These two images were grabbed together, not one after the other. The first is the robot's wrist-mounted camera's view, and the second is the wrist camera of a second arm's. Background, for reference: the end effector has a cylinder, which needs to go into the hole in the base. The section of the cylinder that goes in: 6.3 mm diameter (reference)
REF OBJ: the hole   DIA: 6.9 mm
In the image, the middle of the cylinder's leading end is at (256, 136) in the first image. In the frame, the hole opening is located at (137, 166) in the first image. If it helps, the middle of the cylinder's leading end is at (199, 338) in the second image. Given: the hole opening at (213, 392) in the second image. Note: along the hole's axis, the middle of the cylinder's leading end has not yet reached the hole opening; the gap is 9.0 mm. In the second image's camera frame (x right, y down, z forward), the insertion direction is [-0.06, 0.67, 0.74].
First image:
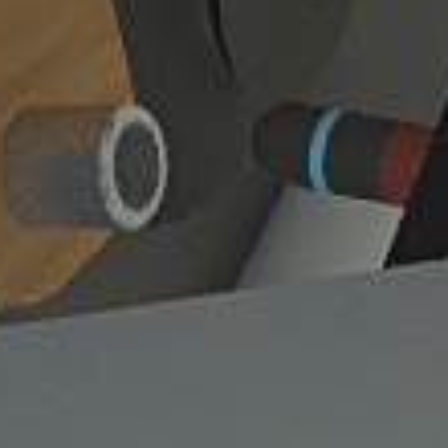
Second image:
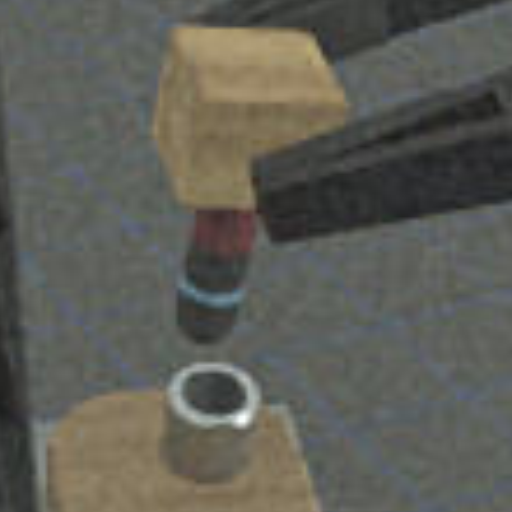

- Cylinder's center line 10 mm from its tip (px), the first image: (376, 158)
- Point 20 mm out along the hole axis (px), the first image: (382, 161)
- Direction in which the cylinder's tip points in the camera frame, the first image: [-0.93, -0.16, 0.34]
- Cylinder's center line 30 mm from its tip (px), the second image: (257, 70)
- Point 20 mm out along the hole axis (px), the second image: (236, 247)
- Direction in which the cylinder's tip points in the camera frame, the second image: [-0.14, 0.78, 0.61]
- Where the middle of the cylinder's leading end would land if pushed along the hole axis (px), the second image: (190, 401)
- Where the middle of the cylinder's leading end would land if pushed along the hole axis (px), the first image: (150, 138)
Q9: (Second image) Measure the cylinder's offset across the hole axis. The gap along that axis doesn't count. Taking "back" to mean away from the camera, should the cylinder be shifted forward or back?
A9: back
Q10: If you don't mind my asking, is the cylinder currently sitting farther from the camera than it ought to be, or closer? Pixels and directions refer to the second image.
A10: closer
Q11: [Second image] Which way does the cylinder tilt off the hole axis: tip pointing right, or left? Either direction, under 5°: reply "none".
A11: none
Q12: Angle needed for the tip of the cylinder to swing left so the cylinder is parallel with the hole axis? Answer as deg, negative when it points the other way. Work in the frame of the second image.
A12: -3.4
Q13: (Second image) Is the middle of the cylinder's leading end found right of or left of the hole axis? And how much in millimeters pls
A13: Left, 2.2 mm
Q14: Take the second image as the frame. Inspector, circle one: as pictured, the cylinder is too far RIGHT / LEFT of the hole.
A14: Left
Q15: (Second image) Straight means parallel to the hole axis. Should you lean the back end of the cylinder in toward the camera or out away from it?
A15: toward
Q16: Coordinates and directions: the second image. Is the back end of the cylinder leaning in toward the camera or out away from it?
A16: away
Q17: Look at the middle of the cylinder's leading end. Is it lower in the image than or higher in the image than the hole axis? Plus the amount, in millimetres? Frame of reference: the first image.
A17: Higher, 2.1 mm
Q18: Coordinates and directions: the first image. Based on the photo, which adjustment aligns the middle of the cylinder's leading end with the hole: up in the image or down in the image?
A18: Down
